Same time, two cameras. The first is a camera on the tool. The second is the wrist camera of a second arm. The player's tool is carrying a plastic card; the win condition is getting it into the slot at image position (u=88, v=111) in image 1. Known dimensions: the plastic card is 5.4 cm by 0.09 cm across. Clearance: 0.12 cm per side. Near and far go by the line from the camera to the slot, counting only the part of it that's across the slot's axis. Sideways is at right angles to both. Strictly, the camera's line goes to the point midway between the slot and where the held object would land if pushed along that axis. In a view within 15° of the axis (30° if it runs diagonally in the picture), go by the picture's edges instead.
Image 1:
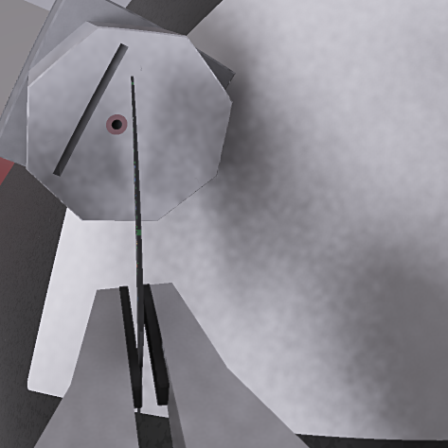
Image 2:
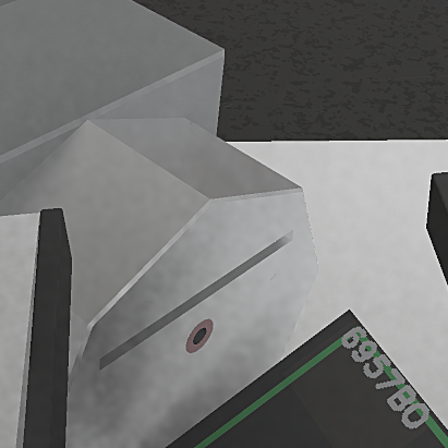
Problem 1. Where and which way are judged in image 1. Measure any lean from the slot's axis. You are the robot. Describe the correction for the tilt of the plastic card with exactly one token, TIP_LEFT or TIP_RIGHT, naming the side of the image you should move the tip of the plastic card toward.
TIP_LEFT

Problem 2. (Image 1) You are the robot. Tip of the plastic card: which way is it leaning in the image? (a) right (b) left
a

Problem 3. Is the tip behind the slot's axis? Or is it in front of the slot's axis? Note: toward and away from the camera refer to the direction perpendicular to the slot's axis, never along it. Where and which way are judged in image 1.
behind

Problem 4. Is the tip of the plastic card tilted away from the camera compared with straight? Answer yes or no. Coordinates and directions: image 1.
no

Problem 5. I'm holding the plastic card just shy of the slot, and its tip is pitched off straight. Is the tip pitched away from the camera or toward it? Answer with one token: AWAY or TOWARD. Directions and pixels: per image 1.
TOWARD

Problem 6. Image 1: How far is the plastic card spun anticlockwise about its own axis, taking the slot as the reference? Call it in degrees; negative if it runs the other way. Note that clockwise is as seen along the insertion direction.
33
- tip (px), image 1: x=134, y=142
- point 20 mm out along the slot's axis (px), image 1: x=96, y=127
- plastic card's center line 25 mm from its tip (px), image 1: x=136, y=192
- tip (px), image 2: x=243, y=389
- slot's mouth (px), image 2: x=204, y=294
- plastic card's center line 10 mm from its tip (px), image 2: x=266, y=426
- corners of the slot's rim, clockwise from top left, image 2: x=99, y=358, x=293, y=229, x=291, y=240, x=99, y=370
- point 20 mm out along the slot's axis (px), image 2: x=280, y=349
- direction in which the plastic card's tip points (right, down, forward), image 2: [-0.39, -0.54, 0.74]
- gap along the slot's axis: 0.013 m
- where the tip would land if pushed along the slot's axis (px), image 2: x=196, y=353
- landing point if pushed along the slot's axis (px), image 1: x=127, y=130

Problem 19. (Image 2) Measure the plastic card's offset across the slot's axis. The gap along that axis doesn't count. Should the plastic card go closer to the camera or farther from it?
Closer

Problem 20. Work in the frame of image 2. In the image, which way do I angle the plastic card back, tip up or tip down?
Tip down
